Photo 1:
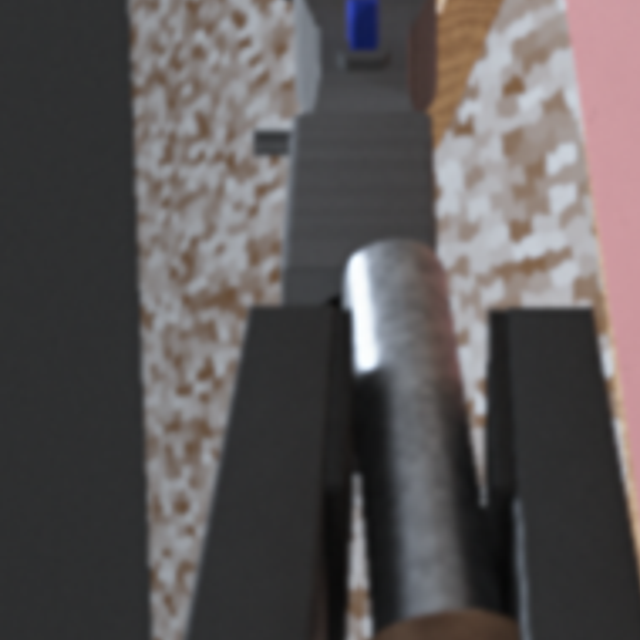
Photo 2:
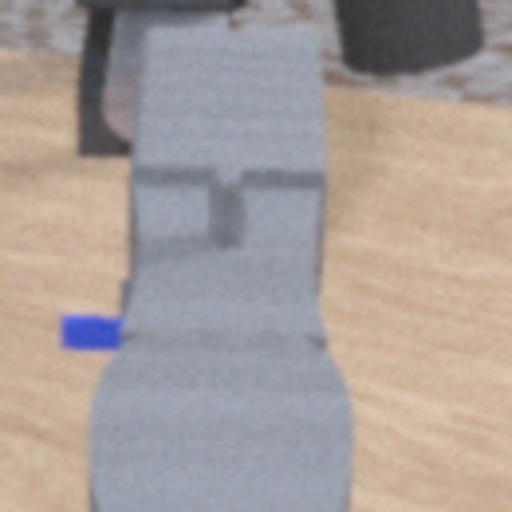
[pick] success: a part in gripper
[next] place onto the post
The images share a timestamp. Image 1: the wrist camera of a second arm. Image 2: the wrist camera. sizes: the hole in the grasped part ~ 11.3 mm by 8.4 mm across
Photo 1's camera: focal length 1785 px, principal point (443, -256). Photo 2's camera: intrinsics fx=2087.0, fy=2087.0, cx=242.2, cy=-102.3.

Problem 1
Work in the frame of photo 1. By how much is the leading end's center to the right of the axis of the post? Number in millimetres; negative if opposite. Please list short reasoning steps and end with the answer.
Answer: Leading end at (359, 346), post at (395, 296)
Gap along the axis ≈ 1.3 mm
Pushed straight on, it lands at (360, 357)
Its miss has a component of 40.9 px to the left
Scale that way ≈ 12.51 px/mm
Offset = 40.9 / 12.51 = 3.3 mm
Final answer: -3.3
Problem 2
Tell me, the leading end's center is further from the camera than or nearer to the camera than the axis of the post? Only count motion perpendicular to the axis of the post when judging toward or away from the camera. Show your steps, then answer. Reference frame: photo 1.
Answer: Photo 1: leading end at (359, 346), post at (395, 296)
Photo 2: leading end at (230, 88), post at (164, 106)
Let g be the gap along the axis, d the offset away from photo 1's camera, and s the offset to the right in photo 1
s ≈ -3.3 mm
In photo 1 it looks -3.5 mm out along the axis: 0.65 g - 0.76 d - 0.01 s = -3.5
In photo 2 it looks 5.8 mm across the axis (right is positive): 1.0 d - 0.01 s = 5.8
Solving: g = 1.3 mm, d = 5.8 mm
Final answer: Further
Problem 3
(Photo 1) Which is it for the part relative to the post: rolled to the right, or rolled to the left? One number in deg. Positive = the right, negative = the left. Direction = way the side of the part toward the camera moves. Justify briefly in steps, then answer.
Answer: Across its leading end, its midline runs from (280, 347) to (438, 345)
Matched to the post, that would run from (280, 347) to (438, 345)
So it's rolled about 0°
Final answer: 0
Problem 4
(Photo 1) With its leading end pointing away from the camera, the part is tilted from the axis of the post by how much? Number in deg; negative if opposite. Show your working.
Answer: Leading end at (359, 346)
30 mm back along its center line: (364, 128)
If it were straight, that would be at (339, 128)
The difference has a component of 2.3 px further from the camera
At about 8.59 px/mm, that's 2.3 / 8.59 = 0.3 mm
Its back end leans asin(0.3 / 30) = 1° that way, so its leading end points nearer to the camera
Final answer: -1
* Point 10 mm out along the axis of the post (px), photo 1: (385, 216)
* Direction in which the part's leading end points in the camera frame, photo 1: [0.03, 0.39, -0.92]
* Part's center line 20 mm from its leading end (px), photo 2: (226, 223)
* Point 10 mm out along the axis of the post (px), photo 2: (158, 163)
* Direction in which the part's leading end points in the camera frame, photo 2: [0.01, -0.47, 0.88]
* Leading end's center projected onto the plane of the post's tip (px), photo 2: (230, 81)
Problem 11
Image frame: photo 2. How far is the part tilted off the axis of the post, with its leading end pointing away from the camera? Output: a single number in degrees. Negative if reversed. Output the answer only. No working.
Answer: -4
